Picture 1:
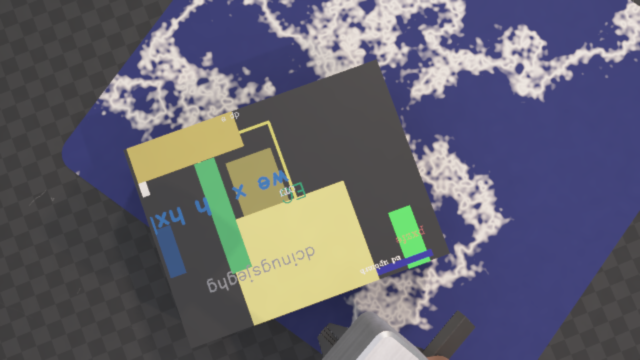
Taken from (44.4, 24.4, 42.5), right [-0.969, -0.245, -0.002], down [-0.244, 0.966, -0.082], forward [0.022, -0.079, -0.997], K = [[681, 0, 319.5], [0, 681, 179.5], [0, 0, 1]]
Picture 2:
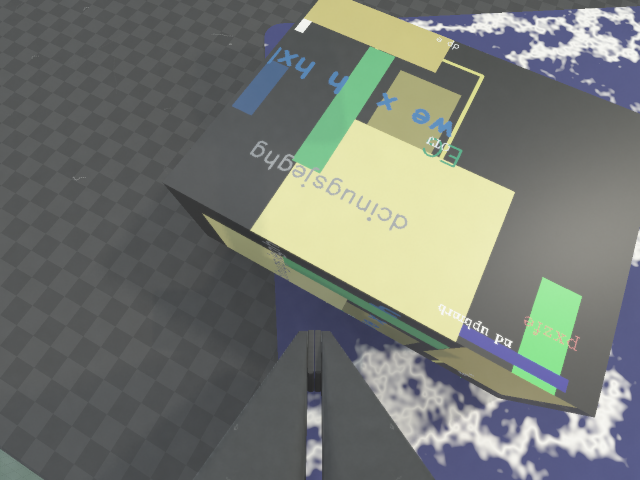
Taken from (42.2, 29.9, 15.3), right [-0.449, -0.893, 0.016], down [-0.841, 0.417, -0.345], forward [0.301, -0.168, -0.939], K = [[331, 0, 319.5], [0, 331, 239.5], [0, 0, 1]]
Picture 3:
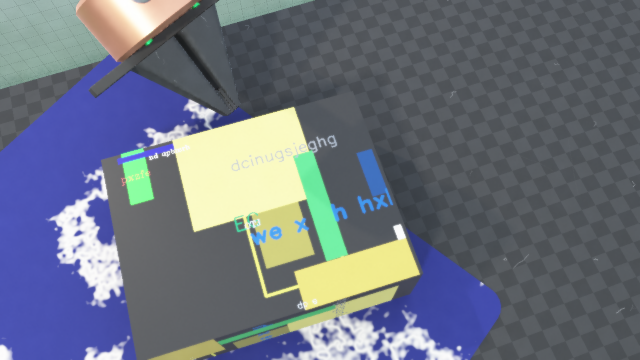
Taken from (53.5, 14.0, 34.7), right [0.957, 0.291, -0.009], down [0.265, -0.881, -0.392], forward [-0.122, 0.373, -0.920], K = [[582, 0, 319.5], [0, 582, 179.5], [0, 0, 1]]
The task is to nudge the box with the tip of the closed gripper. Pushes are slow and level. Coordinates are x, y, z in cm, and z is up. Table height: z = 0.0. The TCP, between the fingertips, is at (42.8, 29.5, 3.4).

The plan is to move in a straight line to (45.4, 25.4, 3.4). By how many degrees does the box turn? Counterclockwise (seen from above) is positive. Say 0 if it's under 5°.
0

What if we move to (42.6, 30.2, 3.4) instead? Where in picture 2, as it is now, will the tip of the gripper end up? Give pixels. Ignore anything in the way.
(300, 353)

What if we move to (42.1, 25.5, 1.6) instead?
(410, 311)

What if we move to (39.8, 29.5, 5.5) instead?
(366, 443)
